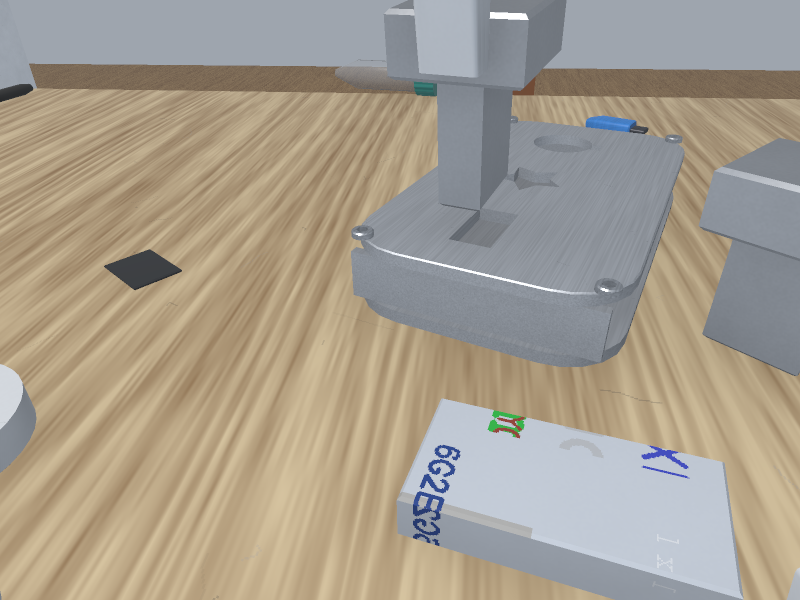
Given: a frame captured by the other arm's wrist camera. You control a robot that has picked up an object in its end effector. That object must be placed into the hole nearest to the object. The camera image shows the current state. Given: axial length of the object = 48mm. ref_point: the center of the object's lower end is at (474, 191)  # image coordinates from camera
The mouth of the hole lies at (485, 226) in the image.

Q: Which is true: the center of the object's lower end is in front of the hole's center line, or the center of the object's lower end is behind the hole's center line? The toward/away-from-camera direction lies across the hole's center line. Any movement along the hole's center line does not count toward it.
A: behind

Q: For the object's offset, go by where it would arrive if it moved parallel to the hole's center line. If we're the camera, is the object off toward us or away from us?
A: away from us
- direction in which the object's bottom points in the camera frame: [0.05, 0.80, 0.60]

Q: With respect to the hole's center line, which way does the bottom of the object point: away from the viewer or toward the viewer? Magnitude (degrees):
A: 4.4 degrees away

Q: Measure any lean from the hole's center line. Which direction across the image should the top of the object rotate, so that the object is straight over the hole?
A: Right

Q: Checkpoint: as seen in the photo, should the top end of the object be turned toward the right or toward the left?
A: right
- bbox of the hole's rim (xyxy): [448, 207, 518, 248]
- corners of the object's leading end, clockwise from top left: (471, 173), (503, 178), (477, 211), (443, 205)
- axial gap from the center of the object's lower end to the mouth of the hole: 10 mm

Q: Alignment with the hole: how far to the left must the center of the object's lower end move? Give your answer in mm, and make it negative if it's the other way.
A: -4

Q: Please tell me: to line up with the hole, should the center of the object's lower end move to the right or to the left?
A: right
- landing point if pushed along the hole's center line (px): (472, 223)
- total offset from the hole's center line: 4 mm
